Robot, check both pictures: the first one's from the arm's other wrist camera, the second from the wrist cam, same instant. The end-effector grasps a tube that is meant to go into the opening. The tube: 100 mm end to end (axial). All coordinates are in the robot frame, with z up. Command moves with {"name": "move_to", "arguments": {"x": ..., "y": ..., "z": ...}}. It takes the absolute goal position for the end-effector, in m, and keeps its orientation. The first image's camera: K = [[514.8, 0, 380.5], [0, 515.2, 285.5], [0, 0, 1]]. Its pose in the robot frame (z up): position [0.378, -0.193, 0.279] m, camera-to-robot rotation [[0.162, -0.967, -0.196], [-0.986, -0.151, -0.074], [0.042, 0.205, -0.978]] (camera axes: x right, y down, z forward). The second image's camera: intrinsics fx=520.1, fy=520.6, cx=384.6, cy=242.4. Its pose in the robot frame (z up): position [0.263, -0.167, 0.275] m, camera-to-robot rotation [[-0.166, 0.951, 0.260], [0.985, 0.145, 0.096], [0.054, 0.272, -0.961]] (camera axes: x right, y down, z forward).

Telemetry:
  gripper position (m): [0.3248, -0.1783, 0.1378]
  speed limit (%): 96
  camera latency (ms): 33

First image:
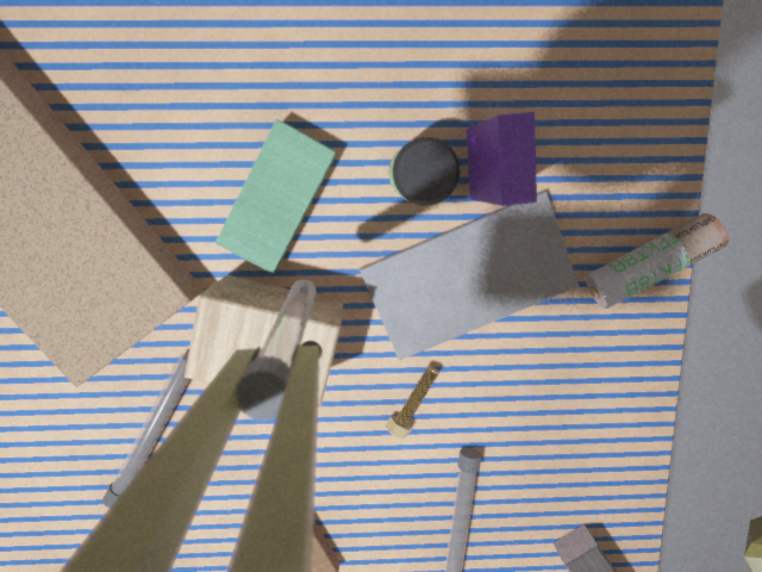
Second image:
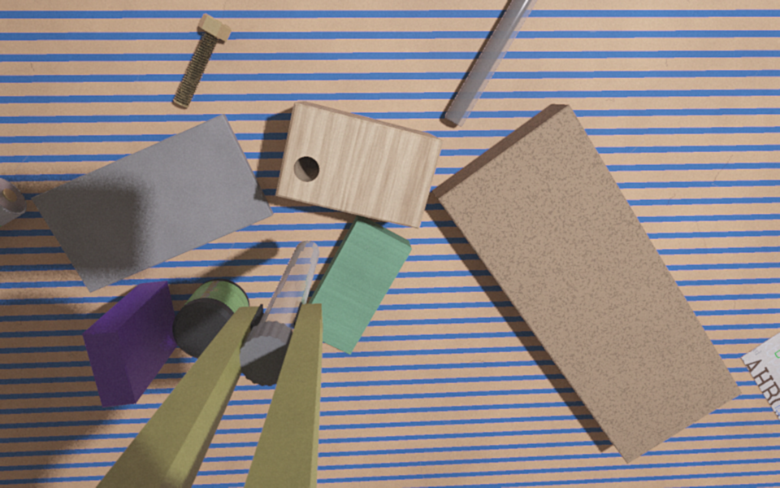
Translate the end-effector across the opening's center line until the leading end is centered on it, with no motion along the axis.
{"name": "move_to", "arguments": {"x": 0.2929, "y": -0.1841, "z": 0.1378}}
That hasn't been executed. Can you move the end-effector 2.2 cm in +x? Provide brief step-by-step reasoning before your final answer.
Now at [0.3248, -0.1783, 0.1378]
Move by [0.0220, 0.0000, 0.0000]
x: 0.3248 + 0.0220 = 0.3468
y: -0.1783 + 0.0000 = -0.1783
z: 0.1378 + 0.0000 = 0.1378
Answer: {"name": "move_to", "arguments": {"x": 0.3468, "y": -0.1783, "z": 0.1378}}
